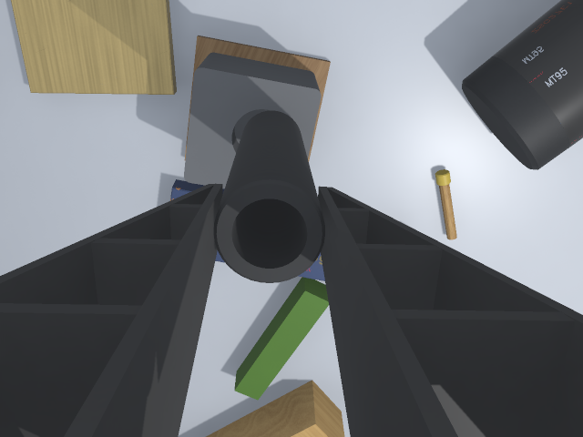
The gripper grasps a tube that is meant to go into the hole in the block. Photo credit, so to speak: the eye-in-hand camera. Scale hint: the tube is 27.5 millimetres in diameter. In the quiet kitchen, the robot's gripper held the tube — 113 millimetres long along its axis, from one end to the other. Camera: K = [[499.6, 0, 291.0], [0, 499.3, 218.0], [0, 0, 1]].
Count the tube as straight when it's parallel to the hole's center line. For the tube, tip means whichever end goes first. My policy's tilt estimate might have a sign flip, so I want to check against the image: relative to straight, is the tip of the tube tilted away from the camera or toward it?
The tip is tilted away from the camera.

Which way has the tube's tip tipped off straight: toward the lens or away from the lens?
Away from the lens, by 6°.

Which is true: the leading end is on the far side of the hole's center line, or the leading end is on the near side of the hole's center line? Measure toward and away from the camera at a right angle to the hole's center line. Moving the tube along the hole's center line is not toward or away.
near side
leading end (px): (271, 140)
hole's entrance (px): (262, 139)
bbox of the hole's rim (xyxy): [231, 109, 292, 168]
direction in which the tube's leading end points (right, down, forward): [-0.03, -0.35, 0.94]
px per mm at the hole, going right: 2.2
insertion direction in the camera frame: [-0.02, -0.45, 0.89]
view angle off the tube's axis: 12°
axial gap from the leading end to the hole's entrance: 0.38 cm
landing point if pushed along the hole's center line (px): (271, 138)
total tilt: 6°
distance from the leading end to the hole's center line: 0.44 cm
